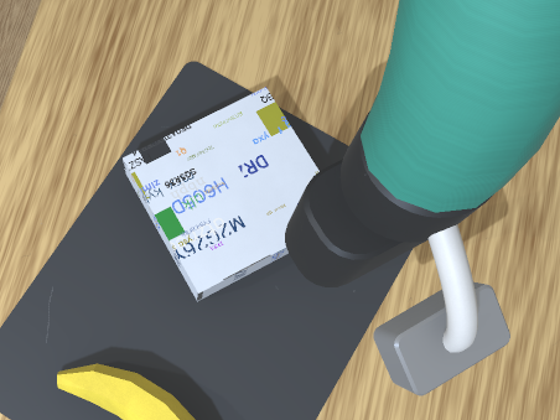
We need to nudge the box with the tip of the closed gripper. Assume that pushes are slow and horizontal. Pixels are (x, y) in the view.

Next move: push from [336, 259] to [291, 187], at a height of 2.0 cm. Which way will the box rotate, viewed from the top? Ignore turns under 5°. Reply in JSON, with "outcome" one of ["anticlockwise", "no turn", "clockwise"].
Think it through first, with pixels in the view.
In the view, it goes mostly up.
The center of mass is at [232, 193].
The push's line passes right of the center of mass.
Pushing up, right of the center of mass, turns it counterclockwise.
Answer: {"outcome": "anticlockwise"}
